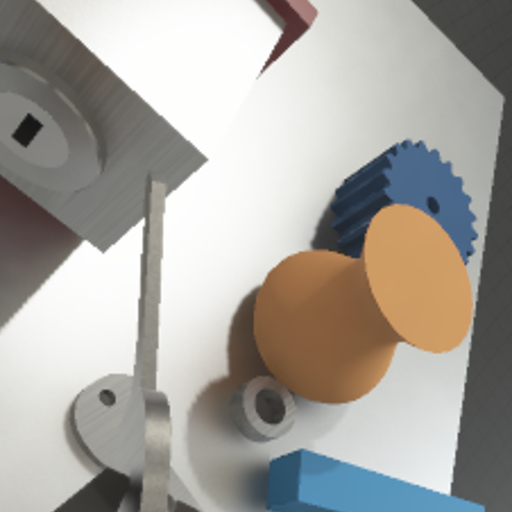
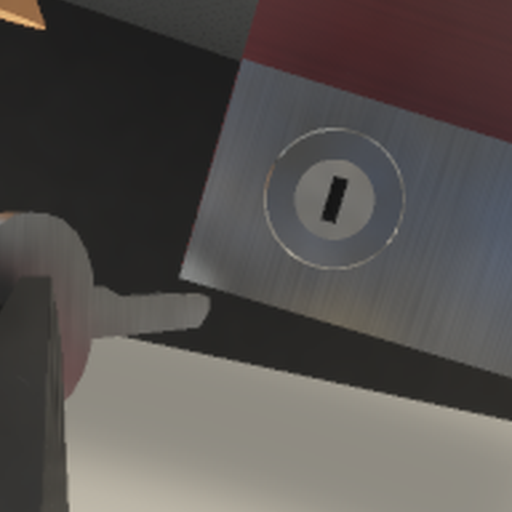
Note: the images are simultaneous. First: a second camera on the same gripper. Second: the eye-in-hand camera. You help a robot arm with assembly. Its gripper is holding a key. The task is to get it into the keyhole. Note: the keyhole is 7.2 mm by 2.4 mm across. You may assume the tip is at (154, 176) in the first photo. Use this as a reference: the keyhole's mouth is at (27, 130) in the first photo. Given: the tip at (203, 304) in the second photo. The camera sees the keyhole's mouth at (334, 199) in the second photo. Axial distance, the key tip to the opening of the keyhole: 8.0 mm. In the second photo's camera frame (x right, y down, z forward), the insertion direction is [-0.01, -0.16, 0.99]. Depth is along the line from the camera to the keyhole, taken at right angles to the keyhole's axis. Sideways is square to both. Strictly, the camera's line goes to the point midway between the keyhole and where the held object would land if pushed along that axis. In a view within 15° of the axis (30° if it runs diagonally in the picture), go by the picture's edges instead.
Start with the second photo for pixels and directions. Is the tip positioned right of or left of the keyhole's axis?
Left
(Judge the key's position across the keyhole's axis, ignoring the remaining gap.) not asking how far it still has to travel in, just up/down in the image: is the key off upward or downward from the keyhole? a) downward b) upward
a
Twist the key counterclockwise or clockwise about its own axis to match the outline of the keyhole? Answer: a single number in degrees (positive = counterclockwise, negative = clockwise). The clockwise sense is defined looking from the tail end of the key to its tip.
-16
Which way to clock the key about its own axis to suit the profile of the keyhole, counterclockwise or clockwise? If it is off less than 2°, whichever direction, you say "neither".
Clockwise
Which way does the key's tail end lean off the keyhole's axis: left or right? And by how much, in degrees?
22° left
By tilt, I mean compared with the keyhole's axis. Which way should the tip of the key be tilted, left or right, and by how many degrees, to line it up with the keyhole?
Left, 22 degrees
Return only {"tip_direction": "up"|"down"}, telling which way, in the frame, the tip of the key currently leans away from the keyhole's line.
{"tip_direction": "down"}
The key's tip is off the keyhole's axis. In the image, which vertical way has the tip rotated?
Down
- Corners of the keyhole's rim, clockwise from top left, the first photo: (28, 112), (44, 125), (25, 148), (11, 136)
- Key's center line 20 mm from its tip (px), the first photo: (147, 311)
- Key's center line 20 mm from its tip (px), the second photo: (134, 308)
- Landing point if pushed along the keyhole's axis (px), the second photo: (208, 296)
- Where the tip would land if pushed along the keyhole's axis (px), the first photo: (177, 138)
